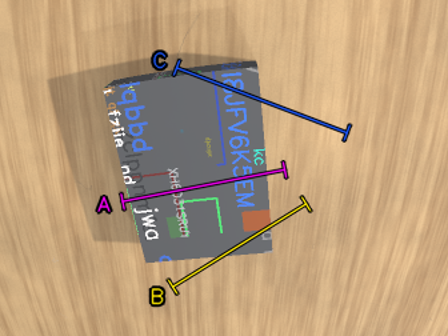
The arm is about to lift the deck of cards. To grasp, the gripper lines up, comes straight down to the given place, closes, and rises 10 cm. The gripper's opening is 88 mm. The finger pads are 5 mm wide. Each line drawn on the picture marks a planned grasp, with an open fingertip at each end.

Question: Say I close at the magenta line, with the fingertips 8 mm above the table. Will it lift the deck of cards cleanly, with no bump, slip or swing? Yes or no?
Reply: Yes
